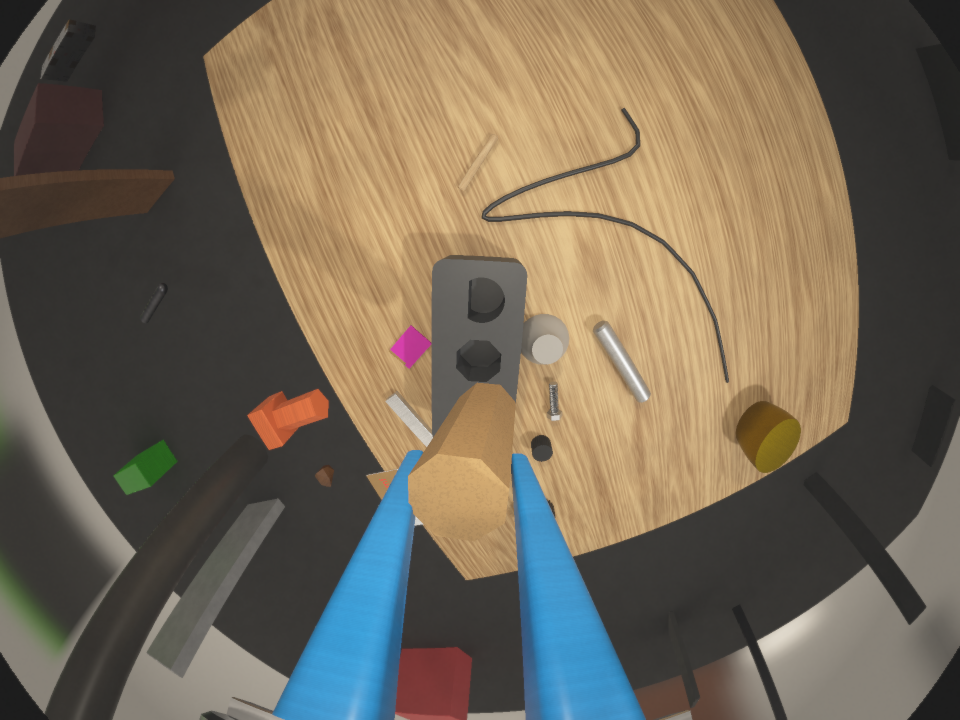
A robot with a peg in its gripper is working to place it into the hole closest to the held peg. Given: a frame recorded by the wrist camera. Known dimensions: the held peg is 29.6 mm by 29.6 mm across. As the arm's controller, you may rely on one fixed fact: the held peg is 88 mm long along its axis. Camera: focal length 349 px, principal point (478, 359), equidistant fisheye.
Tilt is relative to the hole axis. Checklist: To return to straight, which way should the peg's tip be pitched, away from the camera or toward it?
The tip should be pitched 11° toward the camera.
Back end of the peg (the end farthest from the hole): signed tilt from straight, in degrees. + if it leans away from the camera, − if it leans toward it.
-11°
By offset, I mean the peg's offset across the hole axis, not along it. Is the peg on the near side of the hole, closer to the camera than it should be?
Yes
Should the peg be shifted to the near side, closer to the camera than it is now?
No
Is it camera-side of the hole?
Yes.
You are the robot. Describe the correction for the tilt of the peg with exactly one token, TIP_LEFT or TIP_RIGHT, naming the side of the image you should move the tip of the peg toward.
TIP_LEFT
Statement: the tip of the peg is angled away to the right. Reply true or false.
true
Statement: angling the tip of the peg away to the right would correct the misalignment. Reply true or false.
false
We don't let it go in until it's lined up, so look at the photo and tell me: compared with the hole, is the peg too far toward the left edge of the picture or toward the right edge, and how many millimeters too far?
Toward the right edge, 8.1 mm
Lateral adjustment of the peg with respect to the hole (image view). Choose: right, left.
Left
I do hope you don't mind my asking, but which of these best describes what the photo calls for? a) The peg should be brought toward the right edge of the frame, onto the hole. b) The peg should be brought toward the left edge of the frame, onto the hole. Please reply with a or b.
b
